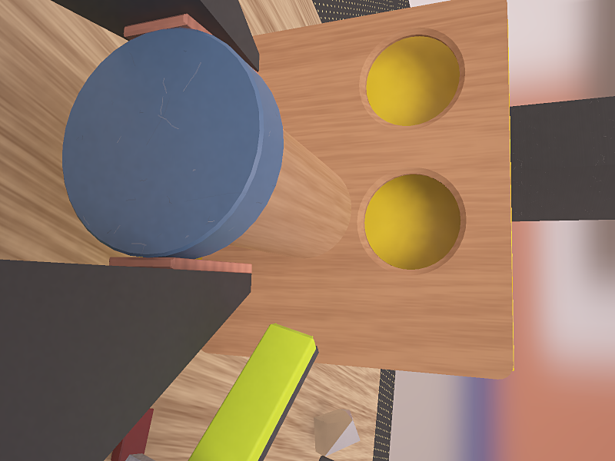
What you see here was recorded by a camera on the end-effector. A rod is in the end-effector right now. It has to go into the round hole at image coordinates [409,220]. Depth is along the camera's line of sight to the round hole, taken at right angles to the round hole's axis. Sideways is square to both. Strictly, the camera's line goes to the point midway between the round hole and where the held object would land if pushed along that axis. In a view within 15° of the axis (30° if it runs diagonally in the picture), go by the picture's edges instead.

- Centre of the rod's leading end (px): (304, 210)
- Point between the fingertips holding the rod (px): (228, 173)
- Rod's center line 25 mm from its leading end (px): (272, 195)
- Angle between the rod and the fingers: 3°
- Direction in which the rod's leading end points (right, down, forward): [0.32, 0.12, 0.94]

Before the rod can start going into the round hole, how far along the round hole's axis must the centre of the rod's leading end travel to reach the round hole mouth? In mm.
Can't tell exactly when looking along the axis: about 29 to 48 mm. A side view would help.
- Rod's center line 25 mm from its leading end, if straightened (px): (267, 197)
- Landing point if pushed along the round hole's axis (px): (341, 223)

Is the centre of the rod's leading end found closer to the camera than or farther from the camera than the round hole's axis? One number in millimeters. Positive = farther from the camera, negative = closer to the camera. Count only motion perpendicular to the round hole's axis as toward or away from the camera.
23

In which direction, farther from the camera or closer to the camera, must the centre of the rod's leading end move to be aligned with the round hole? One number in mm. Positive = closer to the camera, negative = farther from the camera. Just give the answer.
23

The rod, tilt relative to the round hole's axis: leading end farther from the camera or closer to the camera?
Farther

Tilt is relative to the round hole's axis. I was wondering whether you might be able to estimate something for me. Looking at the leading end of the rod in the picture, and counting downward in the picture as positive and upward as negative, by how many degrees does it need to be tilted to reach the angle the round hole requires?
-2°

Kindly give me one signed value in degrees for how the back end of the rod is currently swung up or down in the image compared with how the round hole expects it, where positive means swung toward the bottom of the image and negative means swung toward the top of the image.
-2°

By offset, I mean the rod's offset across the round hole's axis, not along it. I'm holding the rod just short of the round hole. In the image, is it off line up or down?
down

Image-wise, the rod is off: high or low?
Low
